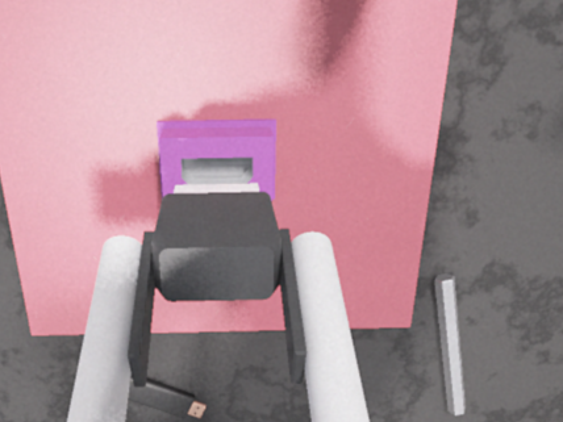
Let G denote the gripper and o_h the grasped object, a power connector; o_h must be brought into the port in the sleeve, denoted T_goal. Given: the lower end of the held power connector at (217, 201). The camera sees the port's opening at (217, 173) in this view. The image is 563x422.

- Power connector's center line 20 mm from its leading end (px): (217, 228)
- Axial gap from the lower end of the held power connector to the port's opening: 27.1 mm
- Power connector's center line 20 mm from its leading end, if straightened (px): (216, 228)
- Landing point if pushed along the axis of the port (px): (217, 173)
